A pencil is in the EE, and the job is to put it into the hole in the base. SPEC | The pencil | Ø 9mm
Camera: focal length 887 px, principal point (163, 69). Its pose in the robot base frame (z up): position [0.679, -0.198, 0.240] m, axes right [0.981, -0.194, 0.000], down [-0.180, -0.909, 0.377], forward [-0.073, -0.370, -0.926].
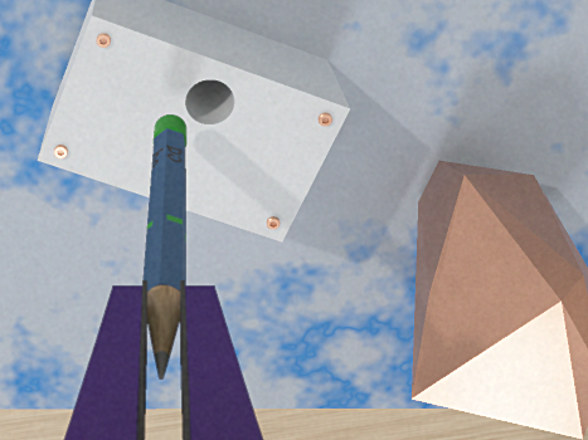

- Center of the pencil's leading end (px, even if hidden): (170, 127)
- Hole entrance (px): (209, 102)
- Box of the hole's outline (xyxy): [185, 79, 234, 124]
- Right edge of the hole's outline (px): (234, 100)
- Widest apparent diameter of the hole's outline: 49 px
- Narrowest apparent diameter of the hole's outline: 45 px
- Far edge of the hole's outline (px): (211, 124)
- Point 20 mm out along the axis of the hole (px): (213, 133)
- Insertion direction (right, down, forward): [0.00, -0.38, 0.93]
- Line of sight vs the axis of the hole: 24°
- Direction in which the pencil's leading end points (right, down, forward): [0.02, -0.35, 0.94]
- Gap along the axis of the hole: 1.14 cm
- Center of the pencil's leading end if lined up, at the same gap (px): (211, 119)
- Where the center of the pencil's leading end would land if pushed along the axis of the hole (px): (170, 110)

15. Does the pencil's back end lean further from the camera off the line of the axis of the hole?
No

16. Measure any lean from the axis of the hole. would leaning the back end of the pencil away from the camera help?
yes

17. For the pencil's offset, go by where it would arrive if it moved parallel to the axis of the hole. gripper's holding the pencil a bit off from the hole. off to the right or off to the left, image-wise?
to the left

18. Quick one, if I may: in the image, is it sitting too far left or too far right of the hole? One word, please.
left

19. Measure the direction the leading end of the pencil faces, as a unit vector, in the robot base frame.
[0.02, -0.03, -1.00]

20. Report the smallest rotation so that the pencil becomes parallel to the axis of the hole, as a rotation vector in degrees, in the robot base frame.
[2, 1, 0]

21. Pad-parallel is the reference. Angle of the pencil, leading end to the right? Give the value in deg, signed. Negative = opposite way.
1

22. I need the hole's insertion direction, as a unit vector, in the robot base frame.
[0.00, 0.00, -1.00]

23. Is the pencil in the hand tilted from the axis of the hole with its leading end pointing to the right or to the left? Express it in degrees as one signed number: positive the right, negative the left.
1

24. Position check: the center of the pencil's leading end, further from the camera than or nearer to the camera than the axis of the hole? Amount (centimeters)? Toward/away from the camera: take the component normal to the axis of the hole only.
Further, 0.17 cm

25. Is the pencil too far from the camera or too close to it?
Too far from the camera, by 1.7 mm.

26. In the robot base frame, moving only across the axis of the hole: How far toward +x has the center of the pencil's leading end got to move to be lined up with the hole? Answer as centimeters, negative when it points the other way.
1.16
